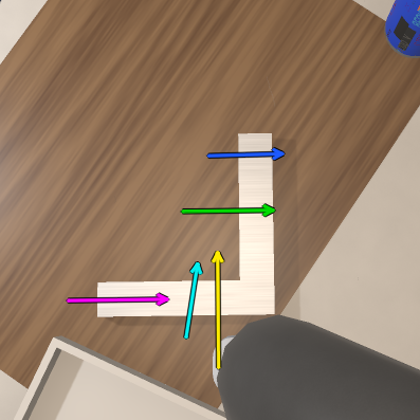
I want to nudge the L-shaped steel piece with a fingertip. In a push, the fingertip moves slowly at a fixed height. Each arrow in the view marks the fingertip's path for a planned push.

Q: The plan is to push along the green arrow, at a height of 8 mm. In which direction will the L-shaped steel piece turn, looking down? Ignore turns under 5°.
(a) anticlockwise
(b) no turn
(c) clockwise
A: c
